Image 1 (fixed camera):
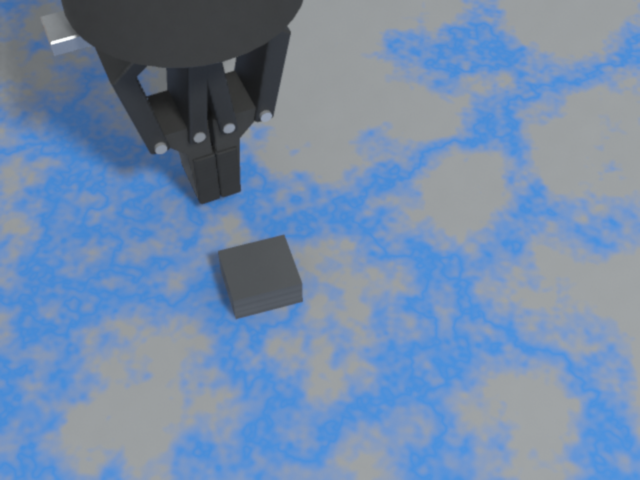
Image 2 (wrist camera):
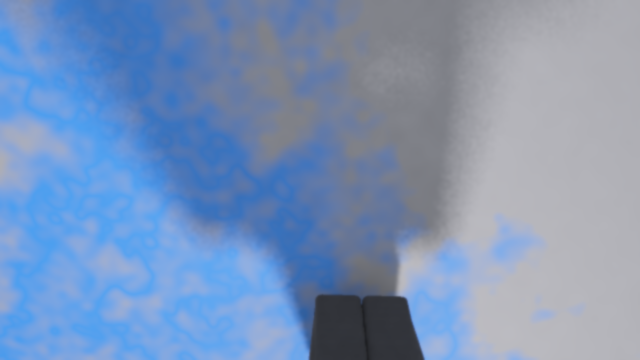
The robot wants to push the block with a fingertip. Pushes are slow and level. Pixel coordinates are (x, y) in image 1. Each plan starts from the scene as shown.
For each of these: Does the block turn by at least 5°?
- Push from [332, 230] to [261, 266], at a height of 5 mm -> Yes
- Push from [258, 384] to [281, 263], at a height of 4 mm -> Yes
